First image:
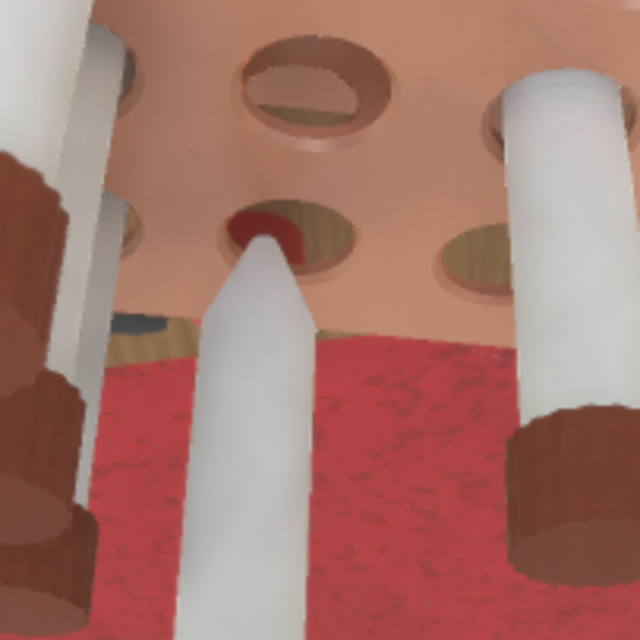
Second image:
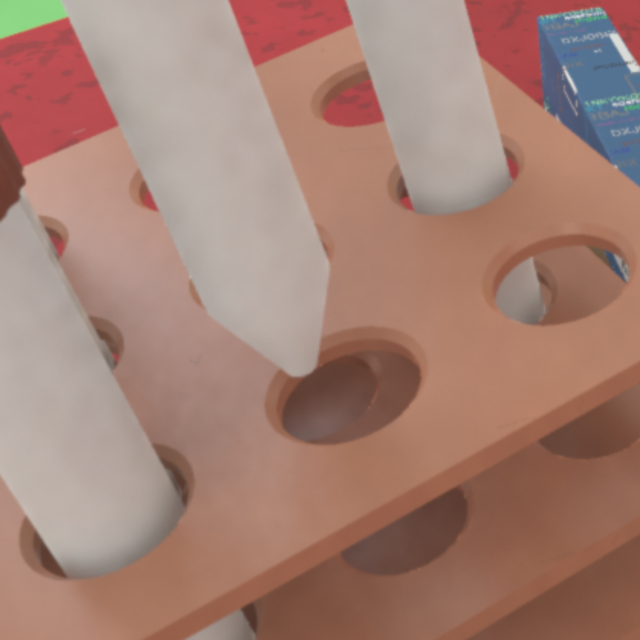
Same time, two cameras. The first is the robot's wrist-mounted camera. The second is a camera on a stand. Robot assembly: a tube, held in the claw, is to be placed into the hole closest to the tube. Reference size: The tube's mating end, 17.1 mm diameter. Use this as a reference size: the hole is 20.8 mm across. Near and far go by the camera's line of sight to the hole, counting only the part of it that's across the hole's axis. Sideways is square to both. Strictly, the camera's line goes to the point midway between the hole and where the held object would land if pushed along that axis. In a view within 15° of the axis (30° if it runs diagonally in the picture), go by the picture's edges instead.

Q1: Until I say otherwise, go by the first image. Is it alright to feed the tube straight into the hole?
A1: Not yet. Move the tube 4 mm to the right and 4 mm away from the viewer. Then guide it straight in.
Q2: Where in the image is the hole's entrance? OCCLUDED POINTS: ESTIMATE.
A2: [289, 245]
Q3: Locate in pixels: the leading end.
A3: [264, 243]
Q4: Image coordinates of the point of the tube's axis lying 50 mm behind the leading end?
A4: [244, 547]
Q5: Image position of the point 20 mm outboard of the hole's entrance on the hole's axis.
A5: [283, 353]
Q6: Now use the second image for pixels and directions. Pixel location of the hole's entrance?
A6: [346, 383]
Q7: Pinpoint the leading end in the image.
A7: [302, 366]
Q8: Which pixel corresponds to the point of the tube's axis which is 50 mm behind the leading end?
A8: [172, 60]
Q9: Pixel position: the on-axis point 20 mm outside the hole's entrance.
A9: [302, 274]
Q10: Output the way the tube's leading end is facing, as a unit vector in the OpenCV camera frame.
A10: [0.16, 0.77, 0.62]
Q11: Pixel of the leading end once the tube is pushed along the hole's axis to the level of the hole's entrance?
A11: [308, 382]
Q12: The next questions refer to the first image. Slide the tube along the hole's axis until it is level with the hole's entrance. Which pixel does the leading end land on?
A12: [265, 227]
